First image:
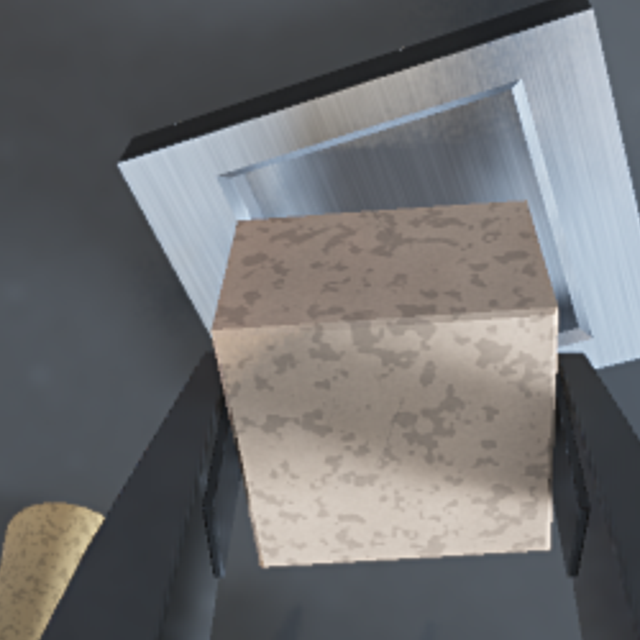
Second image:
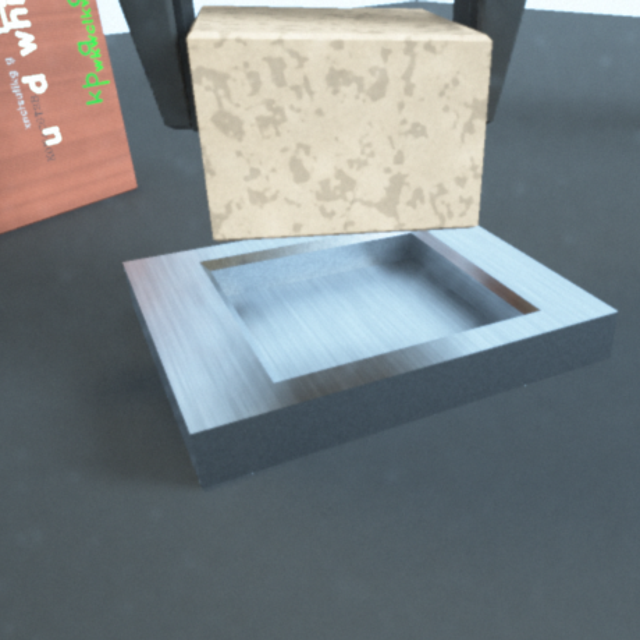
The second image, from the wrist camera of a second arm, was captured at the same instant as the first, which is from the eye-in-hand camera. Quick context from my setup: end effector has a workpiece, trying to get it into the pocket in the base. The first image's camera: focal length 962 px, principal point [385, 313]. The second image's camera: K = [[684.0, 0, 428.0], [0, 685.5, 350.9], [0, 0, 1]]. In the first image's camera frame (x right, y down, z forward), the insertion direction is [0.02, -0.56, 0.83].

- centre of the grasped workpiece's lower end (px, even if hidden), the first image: [391, 326]
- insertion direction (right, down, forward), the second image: [-0.01, 0.85, 0.52]
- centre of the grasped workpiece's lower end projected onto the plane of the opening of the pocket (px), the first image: [392, 264]
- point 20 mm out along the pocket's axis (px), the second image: [355, 197]

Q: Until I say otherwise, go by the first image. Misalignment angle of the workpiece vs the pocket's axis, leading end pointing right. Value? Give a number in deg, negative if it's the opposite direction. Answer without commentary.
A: -1.6

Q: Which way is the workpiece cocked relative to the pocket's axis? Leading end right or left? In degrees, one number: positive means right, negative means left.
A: -1.6
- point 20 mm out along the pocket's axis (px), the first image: [414, 320]
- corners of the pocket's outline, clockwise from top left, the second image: [209, 263], [410, 225], [528, 308], [281, 374]

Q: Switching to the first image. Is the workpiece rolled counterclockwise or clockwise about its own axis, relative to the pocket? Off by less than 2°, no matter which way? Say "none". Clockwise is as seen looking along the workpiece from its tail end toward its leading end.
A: clockwise
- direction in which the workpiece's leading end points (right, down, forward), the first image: [-0.01, -0.56, 0.83]
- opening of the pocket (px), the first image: [413, 261]

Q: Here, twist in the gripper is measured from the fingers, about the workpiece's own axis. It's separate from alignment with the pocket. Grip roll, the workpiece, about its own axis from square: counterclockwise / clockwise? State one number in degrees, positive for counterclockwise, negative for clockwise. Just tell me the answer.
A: 4.1

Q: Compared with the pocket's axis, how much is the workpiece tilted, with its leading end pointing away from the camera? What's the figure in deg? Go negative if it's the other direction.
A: 0.2

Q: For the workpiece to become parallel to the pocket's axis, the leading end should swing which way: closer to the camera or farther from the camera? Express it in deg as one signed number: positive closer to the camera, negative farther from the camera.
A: 0.2
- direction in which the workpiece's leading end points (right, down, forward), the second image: [-0.04, 0.86, 0.51]
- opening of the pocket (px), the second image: [359, 284]
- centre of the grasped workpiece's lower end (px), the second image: [335, 194]
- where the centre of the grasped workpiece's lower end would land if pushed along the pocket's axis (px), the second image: [340, 287]
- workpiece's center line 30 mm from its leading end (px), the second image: [329, 33]

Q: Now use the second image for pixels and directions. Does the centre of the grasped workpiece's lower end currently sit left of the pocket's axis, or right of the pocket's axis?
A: left

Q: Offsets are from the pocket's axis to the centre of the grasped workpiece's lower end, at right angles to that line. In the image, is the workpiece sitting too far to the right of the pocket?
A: No
